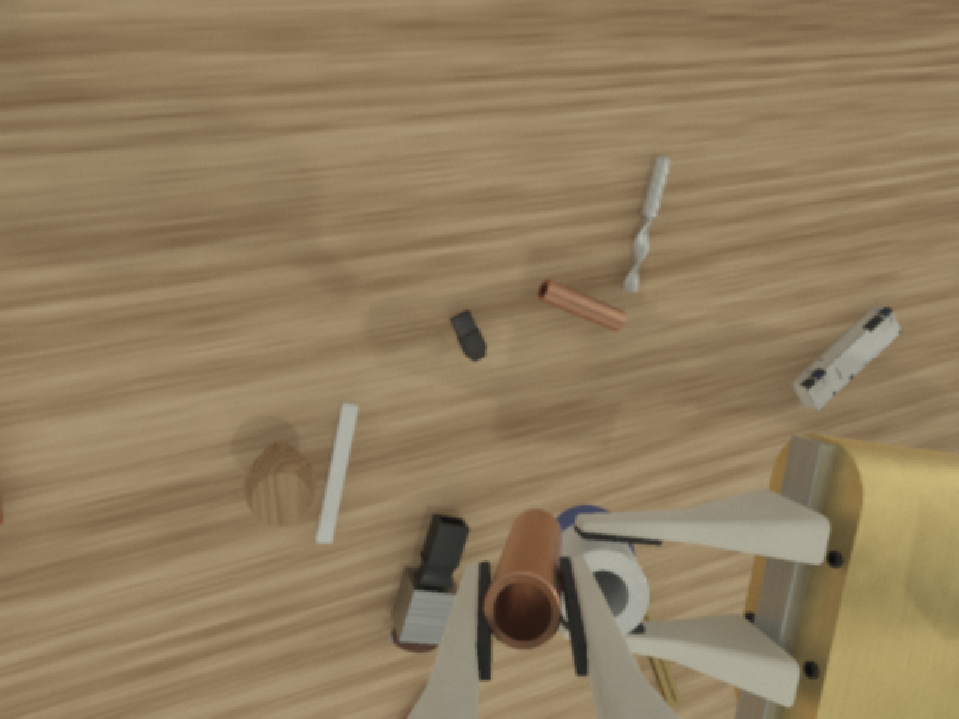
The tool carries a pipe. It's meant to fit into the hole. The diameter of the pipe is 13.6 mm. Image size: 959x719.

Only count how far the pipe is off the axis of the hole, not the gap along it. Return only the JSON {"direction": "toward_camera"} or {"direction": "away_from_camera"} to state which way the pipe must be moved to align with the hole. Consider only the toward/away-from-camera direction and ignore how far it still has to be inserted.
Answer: {"direction": "away_from_camera"}

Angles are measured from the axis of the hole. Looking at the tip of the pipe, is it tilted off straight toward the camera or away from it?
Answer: Away

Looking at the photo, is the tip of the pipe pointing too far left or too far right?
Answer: It's pointing too far right.

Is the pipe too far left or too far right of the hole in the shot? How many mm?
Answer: Left, 13.9 mm
